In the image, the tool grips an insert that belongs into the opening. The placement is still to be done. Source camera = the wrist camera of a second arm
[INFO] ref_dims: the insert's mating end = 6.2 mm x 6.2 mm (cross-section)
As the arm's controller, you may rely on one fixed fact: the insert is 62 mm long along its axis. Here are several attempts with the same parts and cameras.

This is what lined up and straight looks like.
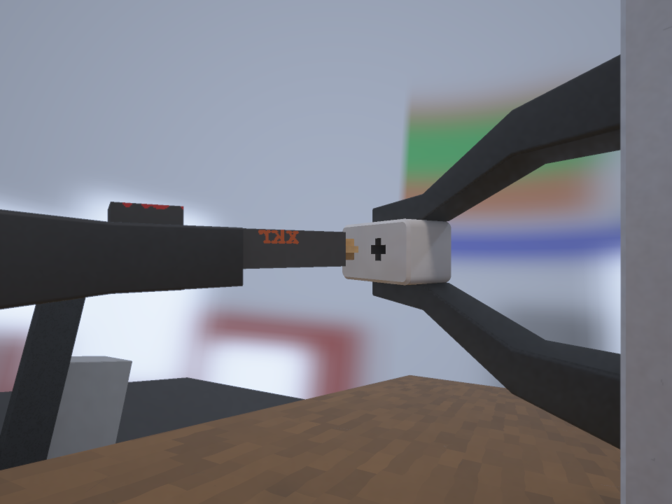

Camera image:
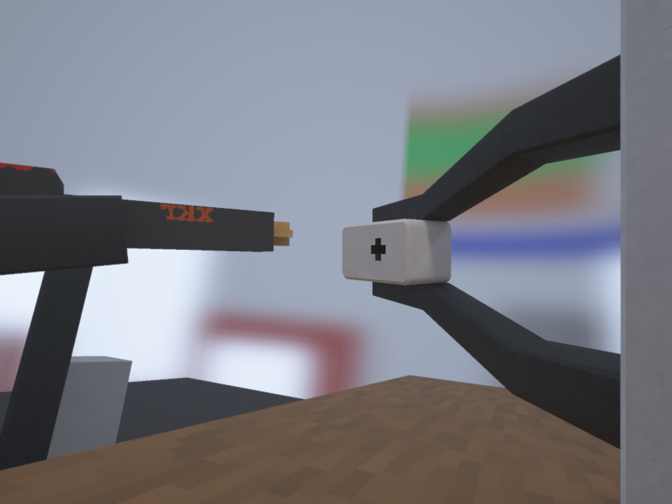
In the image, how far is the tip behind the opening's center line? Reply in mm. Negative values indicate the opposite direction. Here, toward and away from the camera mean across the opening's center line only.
-0.5
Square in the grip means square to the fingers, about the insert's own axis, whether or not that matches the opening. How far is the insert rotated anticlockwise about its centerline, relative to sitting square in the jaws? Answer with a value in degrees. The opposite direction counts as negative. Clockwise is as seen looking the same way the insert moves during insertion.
0
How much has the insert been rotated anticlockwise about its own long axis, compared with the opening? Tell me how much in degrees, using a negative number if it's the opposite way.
+1
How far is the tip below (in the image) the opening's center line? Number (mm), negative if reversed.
-3.9
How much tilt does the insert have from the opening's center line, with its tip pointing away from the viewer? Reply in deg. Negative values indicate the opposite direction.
-2
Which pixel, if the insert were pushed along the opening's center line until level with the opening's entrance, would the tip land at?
x=379, y=236
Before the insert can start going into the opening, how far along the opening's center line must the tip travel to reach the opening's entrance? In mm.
31.3 mm

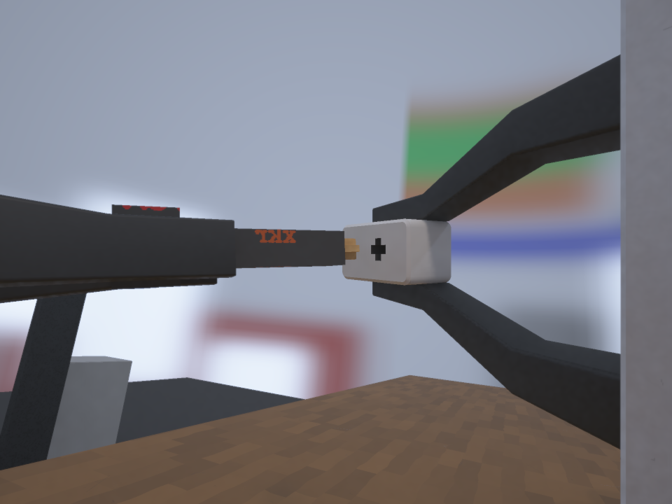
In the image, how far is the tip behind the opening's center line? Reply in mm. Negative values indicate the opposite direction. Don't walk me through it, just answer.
+0.3
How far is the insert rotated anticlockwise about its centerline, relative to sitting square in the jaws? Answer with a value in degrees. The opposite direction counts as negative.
-5
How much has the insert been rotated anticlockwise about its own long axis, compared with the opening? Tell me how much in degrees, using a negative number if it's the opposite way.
+4
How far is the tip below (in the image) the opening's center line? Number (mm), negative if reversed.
-0.1
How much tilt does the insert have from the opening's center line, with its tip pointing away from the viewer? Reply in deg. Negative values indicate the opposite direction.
-6
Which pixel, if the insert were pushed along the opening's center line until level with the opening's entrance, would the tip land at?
x=377, y=249
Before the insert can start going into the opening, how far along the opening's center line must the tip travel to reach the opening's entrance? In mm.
8.9 mm
